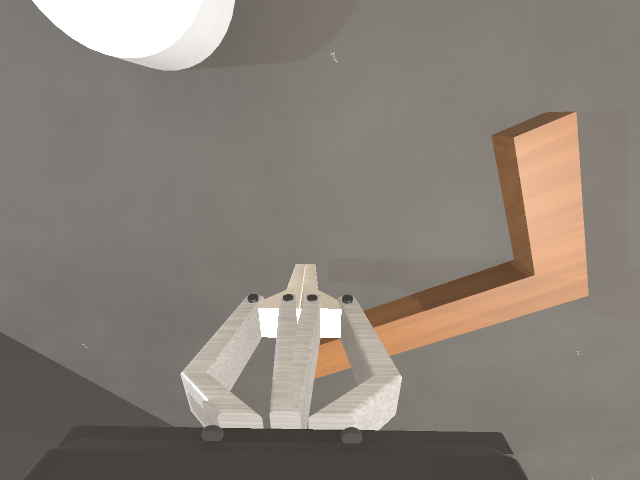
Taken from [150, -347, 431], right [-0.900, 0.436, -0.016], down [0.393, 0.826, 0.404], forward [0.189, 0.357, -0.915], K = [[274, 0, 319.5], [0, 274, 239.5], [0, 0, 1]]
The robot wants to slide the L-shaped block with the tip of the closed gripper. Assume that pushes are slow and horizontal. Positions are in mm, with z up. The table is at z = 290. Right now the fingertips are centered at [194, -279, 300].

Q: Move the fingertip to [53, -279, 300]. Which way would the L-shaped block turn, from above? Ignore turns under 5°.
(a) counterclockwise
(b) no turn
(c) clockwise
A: c
